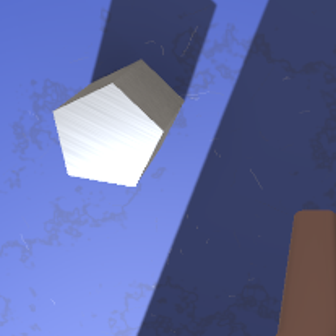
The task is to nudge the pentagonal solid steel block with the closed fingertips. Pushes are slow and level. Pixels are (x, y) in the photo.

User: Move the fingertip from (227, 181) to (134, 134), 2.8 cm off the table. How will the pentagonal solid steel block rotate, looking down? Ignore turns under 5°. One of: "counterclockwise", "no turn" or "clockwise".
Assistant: no turn
